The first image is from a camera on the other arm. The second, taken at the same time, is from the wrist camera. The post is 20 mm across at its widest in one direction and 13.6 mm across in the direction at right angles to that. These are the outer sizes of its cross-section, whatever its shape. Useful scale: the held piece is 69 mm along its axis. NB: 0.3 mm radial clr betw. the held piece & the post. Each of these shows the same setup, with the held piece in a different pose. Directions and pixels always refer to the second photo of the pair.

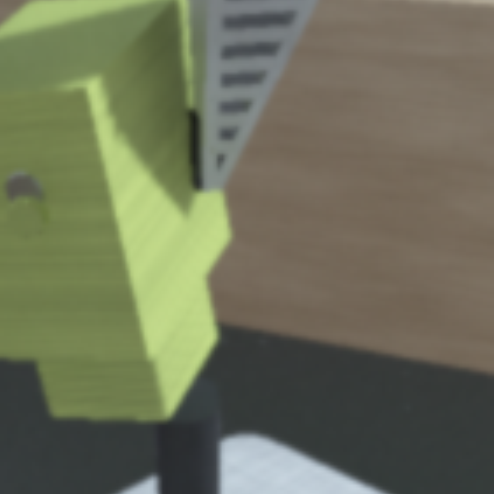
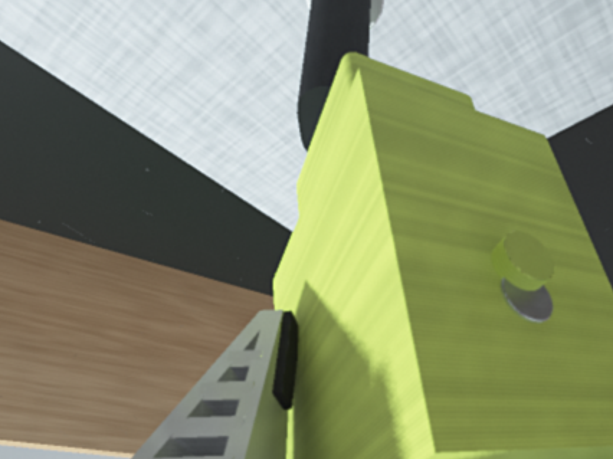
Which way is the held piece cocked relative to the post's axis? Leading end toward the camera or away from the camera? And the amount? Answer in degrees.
3° away
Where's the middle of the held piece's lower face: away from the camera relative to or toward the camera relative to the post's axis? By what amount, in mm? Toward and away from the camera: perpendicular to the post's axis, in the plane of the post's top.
4.3 mm toward
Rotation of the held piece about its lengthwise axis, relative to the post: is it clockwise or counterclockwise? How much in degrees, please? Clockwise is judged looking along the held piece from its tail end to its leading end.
22° clockwise

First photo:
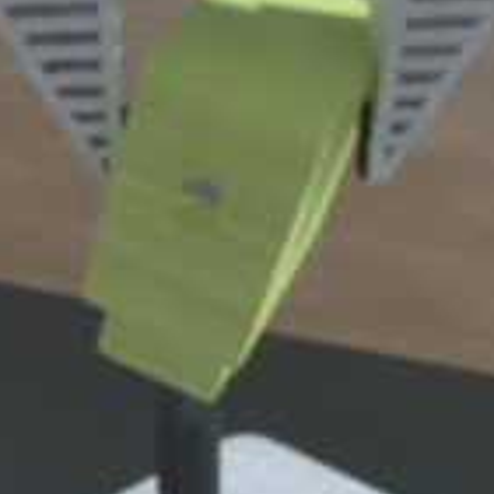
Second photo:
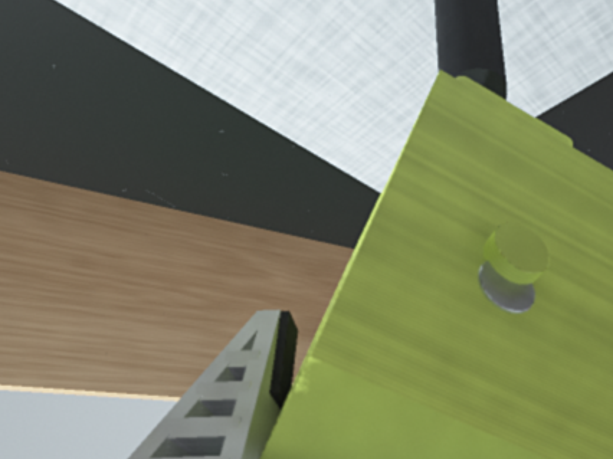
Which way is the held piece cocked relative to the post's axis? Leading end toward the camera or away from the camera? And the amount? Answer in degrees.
20° away
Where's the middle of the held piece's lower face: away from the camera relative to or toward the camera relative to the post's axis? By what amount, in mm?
2.3 mm away
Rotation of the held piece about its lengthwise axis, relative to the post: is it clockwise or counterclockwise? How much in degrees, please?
23° clockwise

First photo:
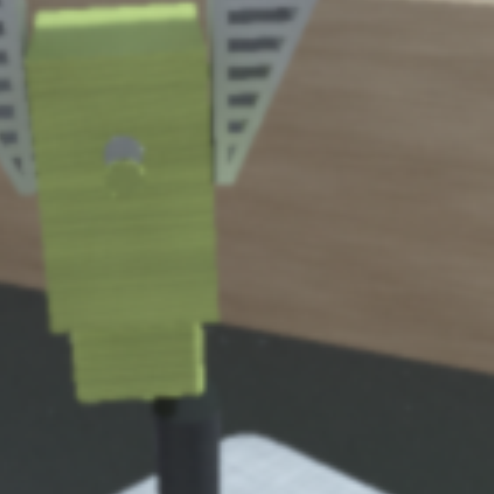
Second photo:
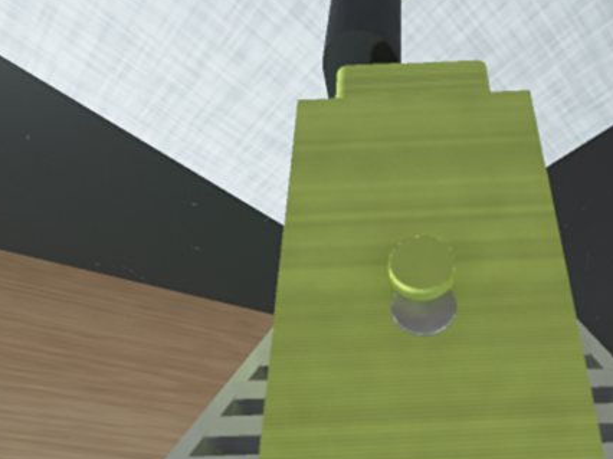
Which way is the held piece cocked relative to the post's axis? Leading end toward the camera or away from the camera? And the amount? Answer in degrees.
4° toward
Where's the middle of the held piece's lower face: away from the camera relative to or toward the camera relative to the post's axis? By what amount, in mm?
8.0 mm away
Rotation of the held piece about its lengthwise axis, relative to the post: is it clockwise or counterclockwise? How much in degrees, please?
0°

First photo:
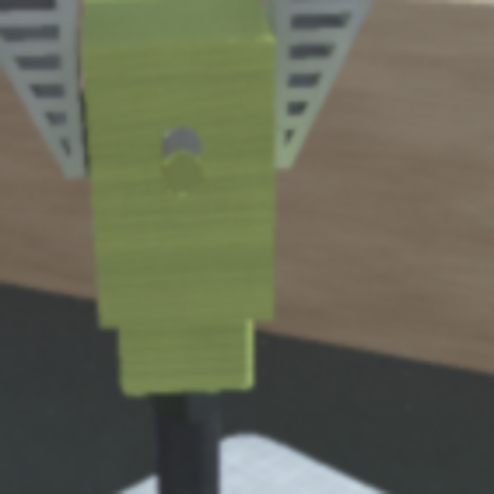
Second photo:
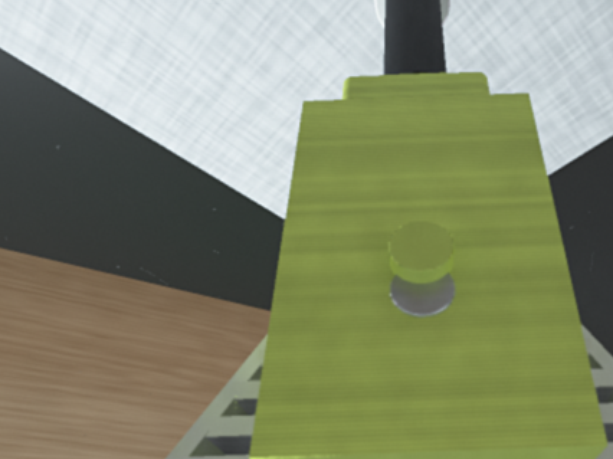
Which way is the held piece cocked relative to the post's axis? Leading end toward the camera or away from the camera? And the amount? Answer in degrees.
0°
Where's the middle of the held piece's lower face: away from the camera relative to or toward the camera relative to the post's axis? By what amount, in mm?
0.0 mm
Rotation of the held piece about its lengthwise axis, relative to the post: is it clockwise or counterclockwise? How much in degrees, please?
0°
